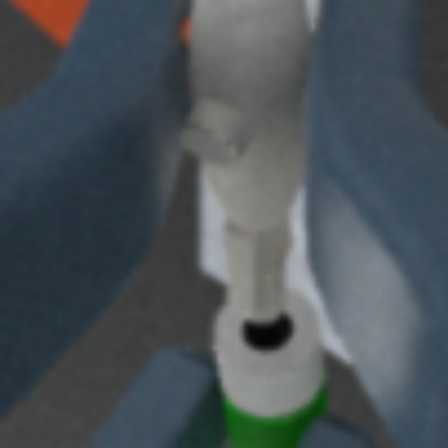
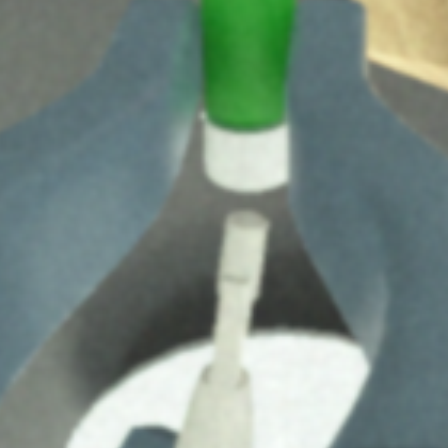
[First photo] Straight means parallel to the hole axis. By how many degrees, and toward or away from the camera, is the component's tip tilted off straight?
11 degrees, away from the camera.

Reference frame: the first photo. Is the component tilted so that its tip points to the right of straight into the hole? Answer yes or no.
no

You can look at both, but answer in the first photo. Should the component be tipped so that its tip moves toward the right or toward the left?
Its tip should move toward the right.

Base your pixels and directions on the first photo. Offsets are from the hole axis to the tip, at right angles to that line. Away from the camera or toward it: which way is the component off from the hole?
toward
